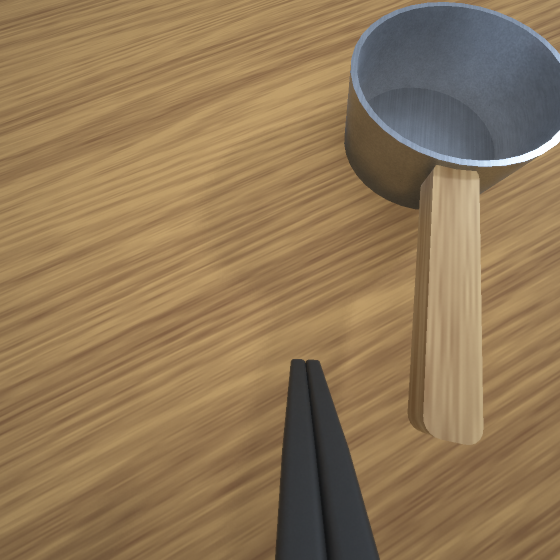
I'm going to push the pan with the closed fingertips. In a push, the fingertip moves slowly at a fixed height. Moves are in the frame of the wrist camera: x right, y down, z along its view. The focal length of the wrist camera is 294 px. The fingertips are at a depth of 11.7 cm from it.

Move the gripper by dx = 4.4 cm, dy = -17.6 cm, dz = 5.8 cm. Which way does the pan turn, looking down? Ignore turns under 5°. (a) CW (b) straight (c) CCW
a

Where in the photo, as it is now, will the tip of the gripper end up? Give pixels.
[370, 41]

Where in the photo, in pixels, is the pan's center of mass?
[432, 133]

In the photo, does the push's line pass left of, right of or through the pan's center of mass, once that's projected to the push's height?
Left of it

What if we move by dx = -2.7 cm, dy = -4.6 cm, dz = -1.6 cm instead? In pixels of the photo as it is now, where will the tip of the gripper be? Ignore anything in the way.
[230, 244]
